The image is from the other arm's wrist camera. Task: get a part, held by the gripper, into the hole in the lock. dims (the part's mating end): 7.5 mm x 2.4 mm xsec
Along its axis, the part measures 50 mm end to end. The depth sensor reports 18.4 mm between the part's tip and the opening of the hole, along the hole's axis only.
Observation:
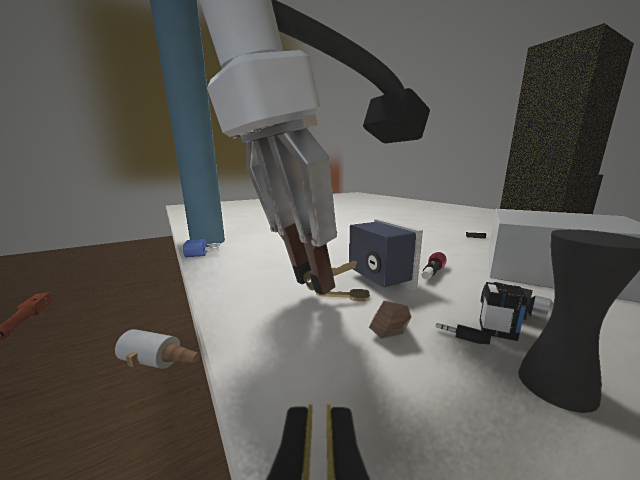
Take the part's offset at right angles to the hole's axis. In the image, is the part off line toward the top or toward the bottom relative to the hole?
Toward the top

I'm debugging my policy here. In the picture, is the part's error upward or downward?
Upward

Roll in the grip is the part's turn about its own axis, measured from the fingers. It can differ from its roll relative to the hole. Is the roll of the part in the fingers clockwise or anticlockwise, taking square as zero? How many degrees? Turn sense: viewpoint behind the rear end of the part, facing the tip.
Can't tell exactly from this view: somewhere between 51.0 degrees clockwise and 1.0 degrees clockwise. I'd look again from closer, or from another side.

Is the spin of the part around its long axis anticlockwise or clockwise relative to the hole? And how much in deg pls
Can't tell exactly from this view: probably between 69.0 degrees clockwise and 19.0 degrees clockwise. A closer look or another angle would help.

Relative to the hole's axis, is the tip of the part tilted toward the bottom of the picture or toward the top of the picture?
up

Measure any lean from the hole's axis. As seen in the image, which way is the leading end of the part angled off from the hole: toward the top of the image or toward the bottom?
top

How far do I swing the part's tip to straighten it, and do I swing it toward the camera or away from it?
15.2°, away from the camera

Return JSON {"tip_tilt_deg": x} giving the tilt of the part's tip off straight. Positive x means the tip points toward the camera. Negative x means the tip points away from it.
{"tip_tilt_deg": 15.2}
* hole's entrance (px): (372, 262)
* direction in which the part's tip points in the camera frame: [0.92, -0.34, 0.20]
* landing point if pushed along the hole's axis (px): (373, 259)
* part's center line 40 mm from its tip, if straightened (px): (316, 270)
